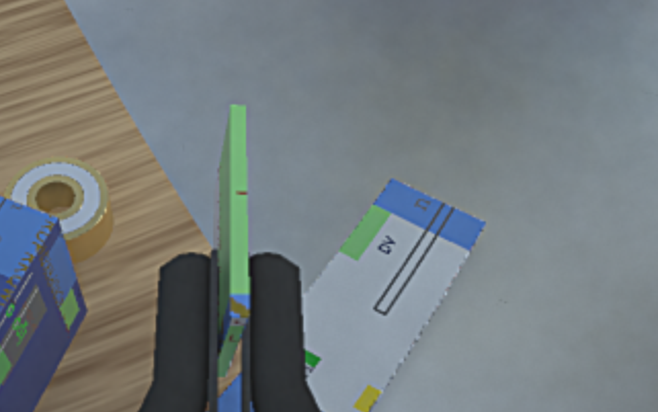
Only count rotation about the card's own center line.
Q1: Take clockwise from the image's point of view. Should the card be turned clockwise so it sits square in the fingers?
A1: No
